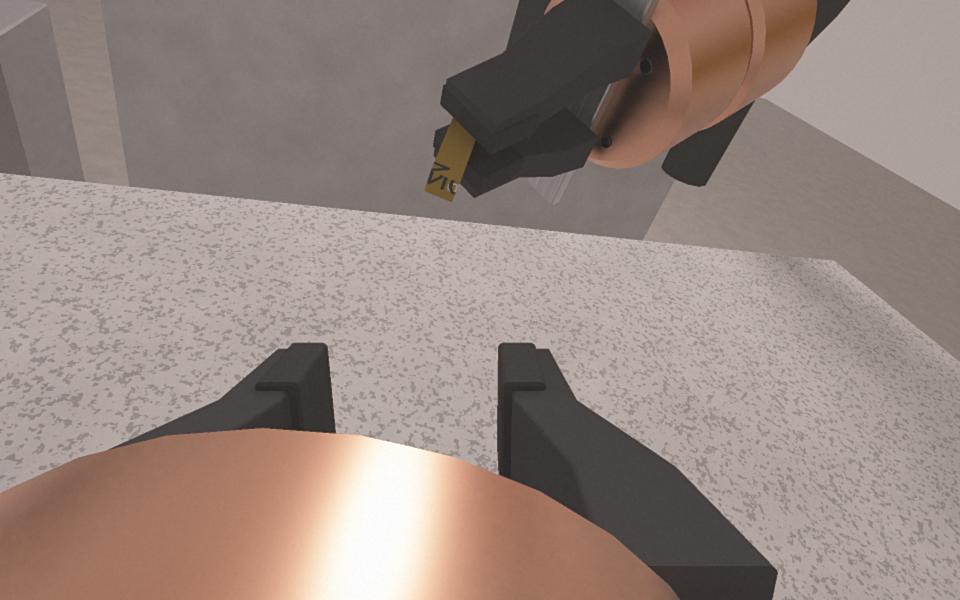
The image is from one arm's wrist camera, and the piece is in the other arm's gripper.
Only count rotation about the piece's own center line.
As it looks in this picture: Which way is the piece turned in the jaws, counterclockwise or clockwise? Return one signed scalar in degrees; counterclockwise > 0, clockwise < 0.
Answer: -6
